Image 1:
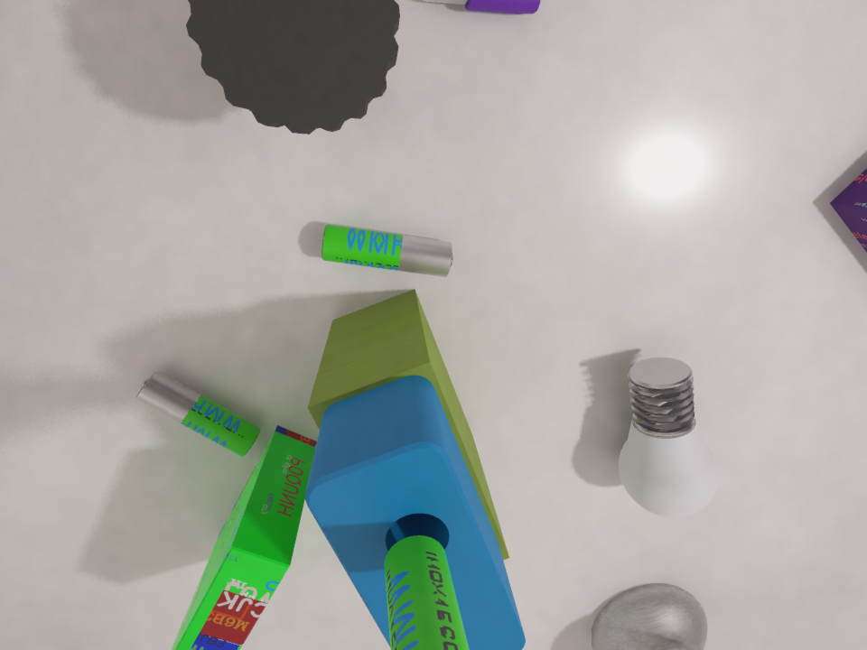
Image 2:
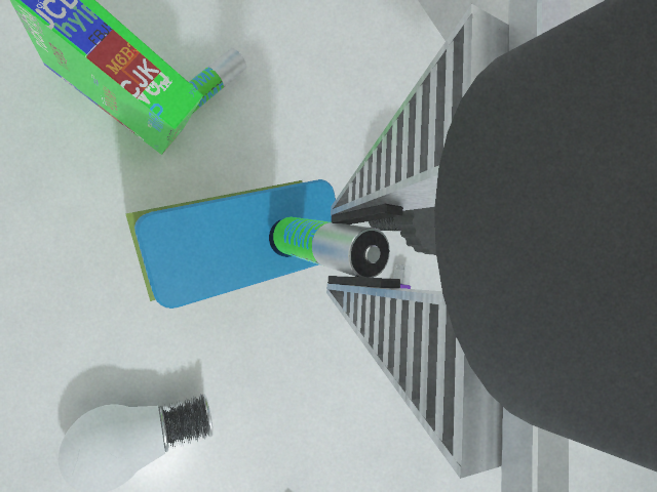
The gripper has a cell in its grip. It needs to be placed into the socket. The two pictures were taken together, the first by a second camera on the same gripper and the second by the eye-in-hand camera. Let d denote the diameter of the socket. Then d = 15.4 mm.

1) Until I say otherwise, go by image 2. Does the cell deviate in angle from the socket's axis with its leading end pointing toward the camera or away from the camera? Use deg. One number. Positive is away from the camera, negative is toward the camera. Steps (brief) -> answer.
If it were straight, the cell would be seen about 22° from end-on
It's seen about 27° from end-on
Its tail end leans 27 - 22 = 5° away from the camera, so its leading end points toward the camera
Answer: -5
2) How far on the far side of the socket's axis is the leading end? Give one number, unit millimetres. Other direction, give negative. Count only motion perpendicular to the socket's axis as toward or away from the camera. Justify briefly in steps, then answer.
Image 2: leading end at [290, 235], socket at [287, 237]
Image 1: leading end at [415, 560], socket at [417, 538]
Let g be the gap along the axis, d the offset away from image 2's camera, and s the offset downward in image 2
s ≈ -0.9 mm
In image 2 it looks 1.0 mm out along the axis: 0.36 g + 0.93 d + 0.01 s = 1.0
In image 1 it looks 4.5 mm out along the axis: 0.7 g - 0.72 d + 0.02 s = 4.5
Solving: g = 5.4 mm, d = -1.0 mm
Answer: -1.0
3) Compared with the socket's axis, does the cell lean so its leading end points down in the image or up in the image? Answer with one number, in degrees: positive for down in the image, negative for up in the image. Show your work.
Leading end at [290, 235]
50 mm back along its center line: [370, 253]
If it were straight, that would be at [359, 241]
The difference has a component of 11.2 px down in the image
At about 3.7 px/mm, that's 11.2 / 3.7 = 3.0 mm
Its tail end leans asin(3.0 / 50) = 3° that way, so its leading end points up in the image
Answer: -3
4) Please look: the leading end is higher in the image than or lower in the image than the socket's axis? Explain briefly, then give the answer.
Leading end at [290, 235], socket at [287, 237]
Gap along the axis ≈ 5.4 mm
Pushed straight in, it lands at [285, 235]
Its miss has a component of 2.3 px up in the image
Scale that way ≈ 2.53 px/mm
Offset = 2.3 / 2.53 = 0.9 mm
Answer: higher
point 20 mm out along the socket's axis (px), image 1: [423, 613]
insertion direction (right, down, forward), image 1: [-0.09, -0.35, 0.93]
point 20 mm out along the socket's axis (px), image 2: [308, 239]
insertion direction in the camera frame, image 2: [-0.46, -0.06, 0.89]
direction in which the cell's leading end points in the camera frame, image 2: [-0.52, -0.12, 0.84]
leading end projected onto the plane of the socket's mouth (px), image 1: [413, 542]
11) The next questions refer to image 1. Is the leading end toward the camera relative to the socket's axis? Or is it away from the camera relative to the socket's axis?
away
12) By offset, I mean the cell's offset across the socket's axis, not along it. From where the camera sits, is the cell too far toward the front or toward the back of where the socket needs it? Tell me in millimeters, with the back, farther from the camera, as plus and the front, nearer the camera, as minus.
+1.0 mm
